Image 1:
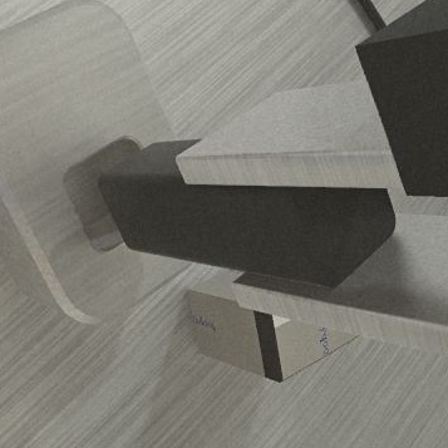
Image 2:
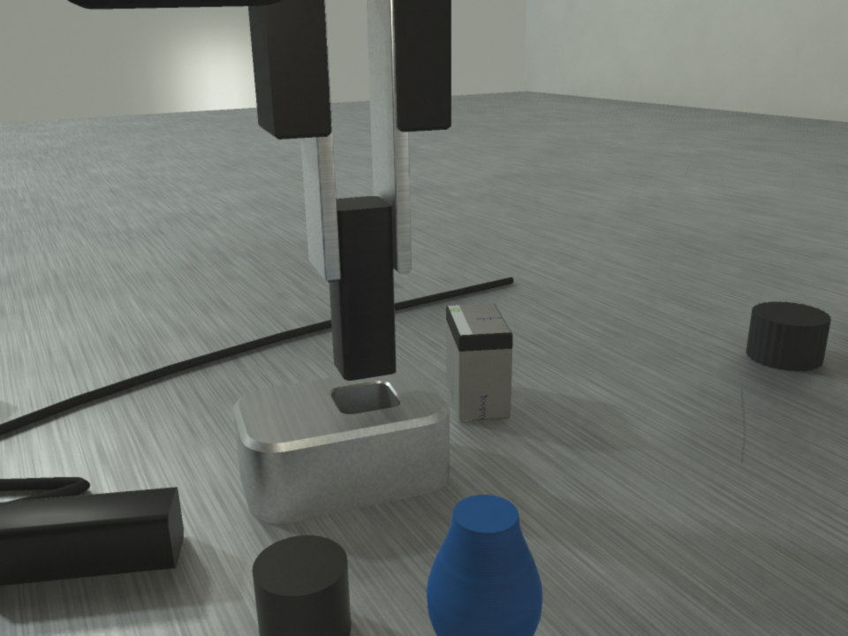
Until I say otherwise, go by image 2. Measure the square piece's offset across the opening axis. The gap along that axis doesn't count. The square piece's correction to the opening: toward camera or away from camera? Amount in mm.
Toward camera, 1.0 mm.
